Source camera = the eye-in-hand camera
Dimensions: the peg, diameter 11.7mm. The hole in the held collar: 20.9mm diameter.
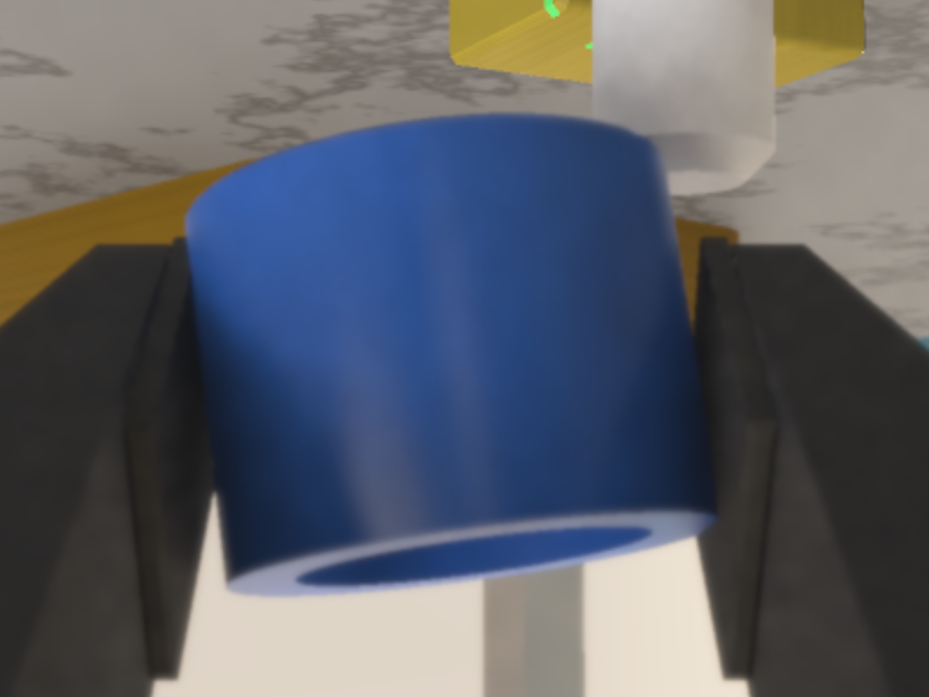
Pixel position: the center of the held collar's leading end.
[425, 197]

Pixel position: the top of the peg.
[684, 183]

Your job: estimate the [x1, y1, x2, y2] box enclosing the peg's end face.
[624, 171, 744, 194]

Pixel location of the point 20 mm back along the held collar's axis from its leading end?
[470, 525]

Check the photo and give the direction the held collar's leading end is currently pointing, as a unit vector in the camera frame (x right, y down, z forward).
[-0.13, -0.97, 0.18]

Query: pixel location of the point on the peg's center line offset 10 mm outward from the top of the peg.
[685, 337]

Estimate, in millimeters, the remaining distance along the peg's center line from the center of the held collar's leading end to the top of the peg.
3 mm

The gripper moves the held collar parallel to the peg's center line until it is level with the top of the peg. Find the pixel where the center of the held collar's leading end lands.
[425, 155]

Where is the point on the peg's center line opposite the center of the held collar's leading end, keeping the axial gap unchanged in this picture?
[684, 221]

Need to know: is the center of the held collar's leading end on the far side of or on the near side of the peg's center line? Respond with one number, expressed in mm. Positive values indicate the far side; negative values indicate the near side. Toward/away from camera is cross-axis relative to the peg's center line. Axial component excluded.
-9

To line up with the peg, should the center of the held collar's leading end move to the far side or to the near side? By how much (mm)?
Far side, 9 mm

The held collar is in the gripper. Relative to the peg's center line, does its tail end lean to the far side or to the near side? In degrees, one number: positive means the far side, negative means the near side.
-6

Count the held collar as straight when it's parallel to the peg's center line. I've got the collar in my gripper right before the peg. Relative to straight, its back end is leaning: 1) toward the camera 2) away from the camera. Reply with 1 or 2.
1

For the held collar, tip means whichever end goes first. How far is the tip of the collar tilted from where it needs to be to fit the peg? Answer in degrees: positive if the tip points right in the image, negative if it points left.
-8°

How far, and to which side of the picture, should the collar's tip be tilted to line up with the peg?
8° to the right

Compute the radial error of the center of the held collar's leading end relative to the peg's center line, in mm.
19 mm
